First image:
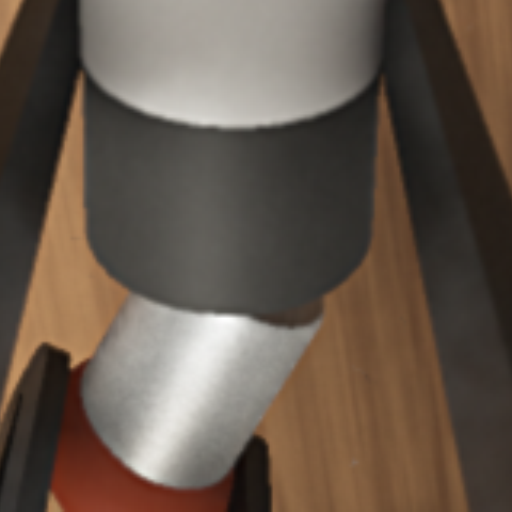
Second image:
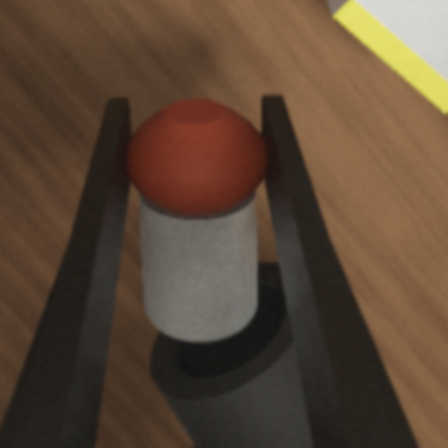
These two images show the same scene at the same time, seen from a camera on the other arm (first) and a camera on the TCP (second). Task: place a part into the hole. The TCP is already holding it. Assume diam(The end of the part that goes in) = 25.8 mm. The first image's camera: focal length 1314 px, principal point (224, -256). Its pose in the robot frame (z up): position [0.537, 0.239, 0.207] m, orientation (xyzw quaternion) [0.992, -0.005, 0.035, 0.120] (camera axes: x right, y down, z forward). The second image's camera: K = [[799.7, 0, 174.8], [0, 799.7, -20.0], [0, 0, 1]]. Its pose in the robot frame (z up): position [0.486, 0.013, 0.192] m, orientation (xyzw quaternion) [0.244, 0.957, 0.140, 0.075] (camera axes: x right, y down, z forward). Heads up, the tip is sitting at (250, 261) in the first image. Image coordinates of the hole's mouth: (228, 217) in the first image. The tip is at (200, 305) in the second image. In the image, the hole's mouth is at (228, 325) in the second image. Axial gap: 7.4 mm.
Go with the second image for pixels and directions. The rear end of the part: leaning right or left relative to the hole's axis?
Right
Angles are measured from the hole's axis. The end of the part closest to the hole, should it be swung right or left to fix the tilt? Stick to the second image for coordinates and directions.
It should be swung right.
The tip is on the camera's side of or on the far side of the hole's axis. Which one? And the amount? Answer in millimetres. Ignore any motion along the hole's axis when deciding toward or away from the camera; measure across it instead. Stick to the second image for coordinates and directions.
Far side, 1 mm
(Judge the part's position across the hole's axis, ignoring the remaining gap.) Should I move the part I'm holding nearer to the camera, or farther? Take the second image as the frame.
I should move it nearer.
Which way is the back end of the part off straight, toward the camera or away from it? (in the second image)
Toward the camera, by 9°.
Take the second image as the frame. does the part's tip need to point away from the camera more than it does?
no
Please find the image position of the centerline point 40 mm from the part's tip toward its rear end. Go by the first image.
(128, 463)
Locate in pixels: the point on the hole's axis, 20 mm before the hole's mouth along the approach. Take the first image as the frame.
(226, 335)
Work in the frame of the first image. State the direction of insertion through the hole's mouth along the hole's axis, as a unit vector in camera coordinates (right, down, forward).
[0.01, -0.96, -0.27]
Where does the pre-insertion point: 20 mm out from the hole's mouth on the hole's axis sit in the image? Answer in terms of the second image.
(187, 256)
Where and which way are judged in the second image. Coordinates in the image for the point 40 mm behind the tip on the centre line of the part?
(196, 144)
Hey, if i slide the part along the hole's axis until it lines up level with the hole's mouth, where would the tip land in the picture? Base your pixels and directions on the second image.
(215, 330)
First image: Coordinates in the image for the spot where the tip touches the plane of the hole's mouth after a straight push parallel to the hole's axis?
(251, 217)
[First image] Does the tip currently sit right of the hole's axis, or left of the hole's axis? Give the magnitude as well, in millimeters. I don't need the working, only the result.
Right, 3 mm
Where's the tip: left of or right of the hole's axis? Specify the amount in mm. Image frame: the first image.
Right, 3 mm
